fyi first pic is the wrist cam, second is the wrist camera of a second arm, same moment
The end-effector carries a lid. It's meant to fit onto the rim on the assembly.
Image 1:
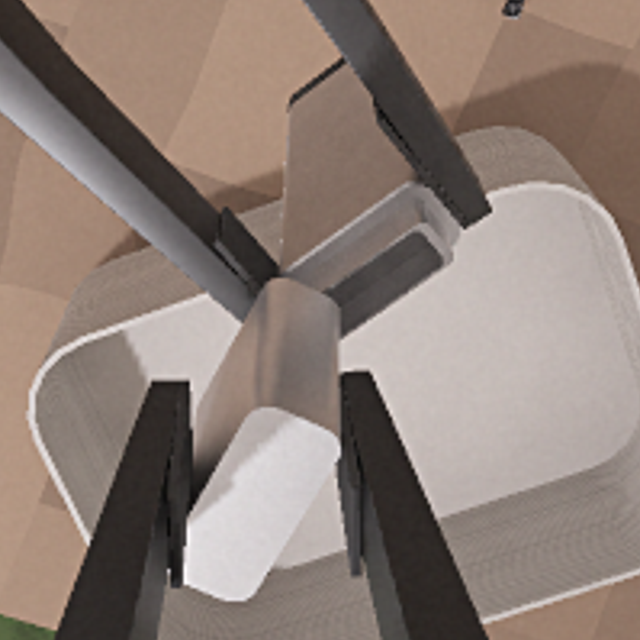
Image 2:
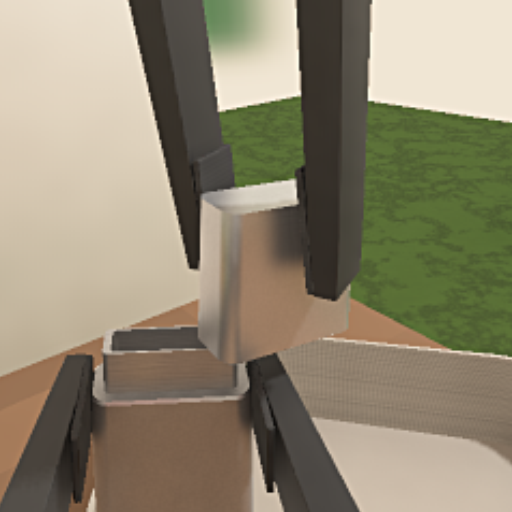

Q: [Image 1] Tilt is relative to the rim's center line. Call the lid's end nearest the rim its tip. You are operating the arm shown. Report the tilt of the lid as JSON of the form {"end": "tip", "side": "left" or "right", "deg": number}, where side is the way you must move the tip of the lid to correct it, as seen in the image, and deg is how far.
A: {"end": "tip", "side": "left", "deg": 2}
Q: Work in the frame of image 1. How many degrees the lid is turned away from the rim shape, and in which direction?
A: 25° counterclockwise
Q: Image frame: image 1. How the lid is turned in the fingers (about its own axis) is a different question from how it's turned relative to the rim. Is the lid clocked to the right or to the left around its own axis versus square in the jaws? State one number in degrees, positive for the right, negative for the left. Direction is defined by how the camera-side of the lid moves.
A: 27
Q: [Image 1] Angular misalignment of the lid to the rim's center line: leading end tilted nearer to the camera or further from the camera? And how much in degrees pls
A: 2° nearer
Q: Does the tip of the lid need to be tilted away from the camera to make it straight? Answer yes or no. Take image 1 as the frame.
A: yes
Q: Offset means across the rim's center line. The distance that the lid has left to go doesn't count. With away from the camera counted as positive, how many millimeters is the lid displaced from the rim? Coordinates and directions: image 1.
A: 15 mm
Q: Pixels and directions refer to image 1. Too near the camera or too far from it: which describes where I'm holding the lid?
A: Too far from it.
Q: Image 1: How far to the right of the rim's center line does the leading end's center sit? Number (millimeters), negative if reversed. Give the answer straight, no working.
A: -21
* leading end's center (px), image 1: [266, 362]
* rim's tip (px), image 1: [373, 287]
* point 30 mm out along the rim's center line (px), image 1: [386, 391]
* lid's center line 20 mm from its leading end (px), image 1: [258, 439]
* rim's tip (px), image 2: [169, 338]
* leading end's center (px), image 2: [274, 330]
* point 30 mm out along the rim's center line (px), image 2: [165, 220]
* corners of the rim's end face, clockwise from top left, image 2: [105, 329], [232, 323], [237, 348], [101, 354]
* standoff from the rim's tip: 1 mm
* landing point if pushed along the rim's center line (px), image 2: [274, 334]
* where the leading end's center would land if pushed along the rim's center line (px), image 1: [267, 359]
